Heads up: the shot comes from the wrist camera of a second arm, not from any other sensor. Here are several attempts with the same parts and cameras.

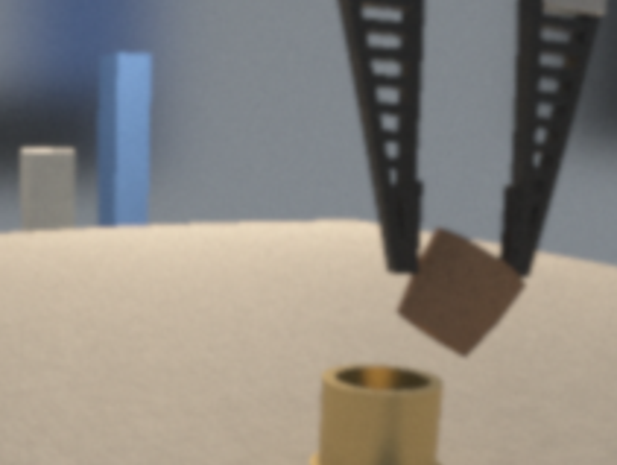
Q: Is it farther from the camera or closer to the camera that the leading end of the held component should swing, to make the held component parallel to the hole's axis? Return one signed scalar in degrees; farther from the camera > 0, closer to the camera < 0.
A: 15.8
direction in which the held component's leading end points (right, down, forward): [-0.54, 0.83, 0.11]

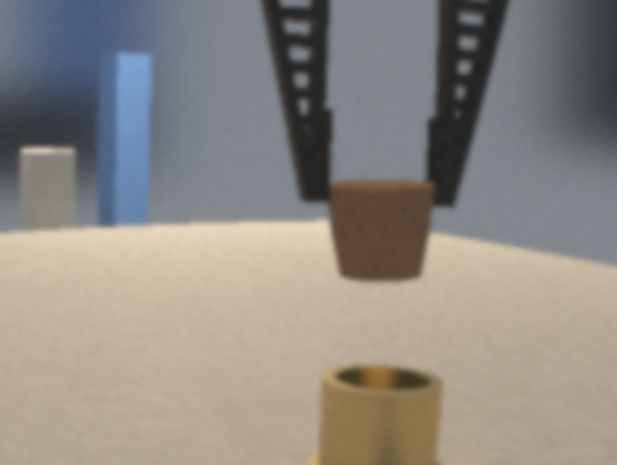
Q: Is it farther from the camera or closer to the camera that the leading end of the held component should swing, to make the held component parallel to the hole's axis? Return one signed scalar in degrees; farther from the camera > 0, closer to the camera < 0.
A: -3.6
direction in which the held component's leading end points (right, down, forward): [0.03, 0.93, 0.36]

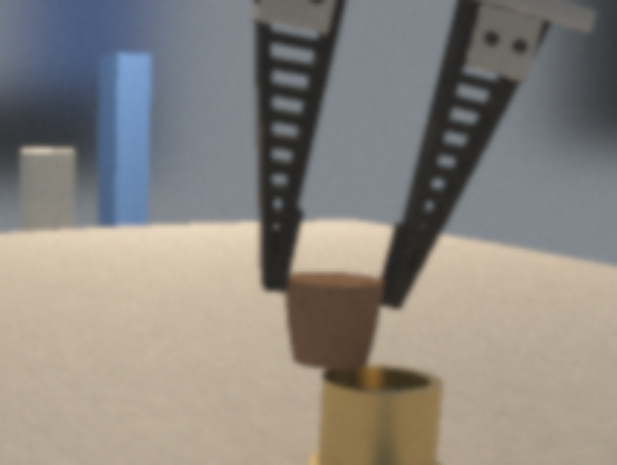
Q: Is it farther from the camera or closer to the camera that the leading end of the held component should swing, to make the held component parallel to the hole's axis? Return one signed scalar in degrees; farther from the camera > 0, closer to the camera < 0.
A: 0.0
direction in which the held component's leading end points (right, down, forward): [-0.03, 0.95, 0.31]

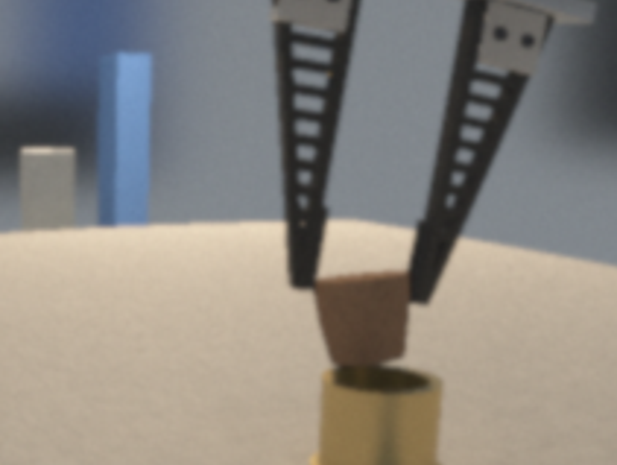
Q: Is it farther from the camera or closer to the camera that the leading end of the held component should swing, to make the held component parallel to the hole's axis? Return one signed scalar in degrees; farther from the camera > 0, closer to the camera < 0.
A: 3.4
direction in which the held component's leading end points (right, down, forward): [0.11, 0.97, 0.23]

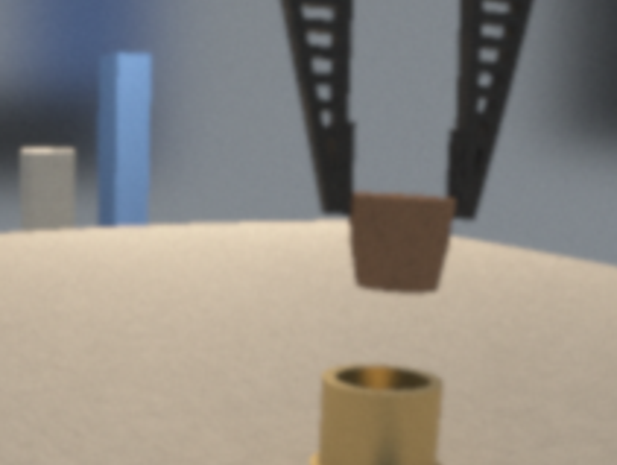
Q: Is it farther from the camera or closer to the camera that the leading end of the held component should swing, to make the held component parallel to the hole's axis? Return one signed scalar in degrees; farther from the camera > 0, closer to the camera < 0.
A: 0.0
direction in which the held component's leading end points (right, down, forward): [-0.03, 0.95, 0.31]
